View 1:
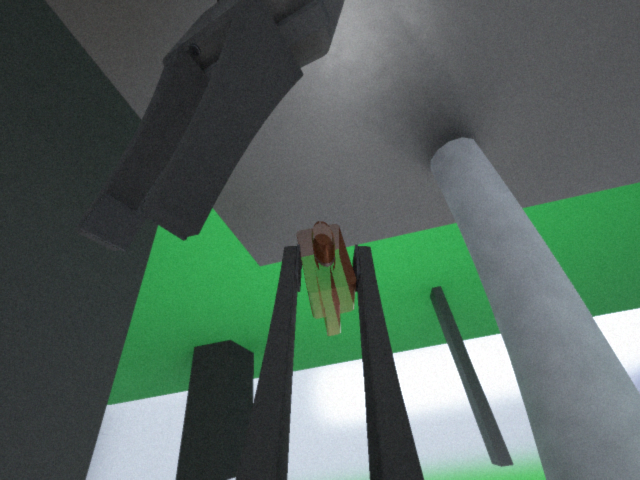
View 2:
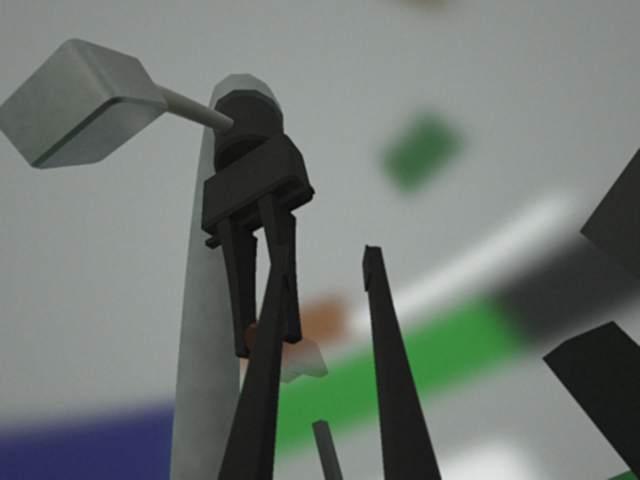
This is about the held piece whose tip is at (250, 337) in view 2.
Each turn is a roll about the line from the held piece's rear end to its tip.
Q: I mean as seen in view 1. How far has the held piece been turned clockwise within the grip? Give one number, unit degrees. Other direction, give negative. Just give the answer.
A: -12
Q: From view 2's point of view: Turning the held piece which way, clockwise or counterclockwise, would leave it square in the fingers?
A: clockwise
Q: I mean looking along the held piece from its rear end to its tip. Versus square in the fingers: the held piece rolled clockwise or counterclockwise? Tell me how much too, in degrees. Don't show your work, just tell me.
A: clockwise, 12 degrees
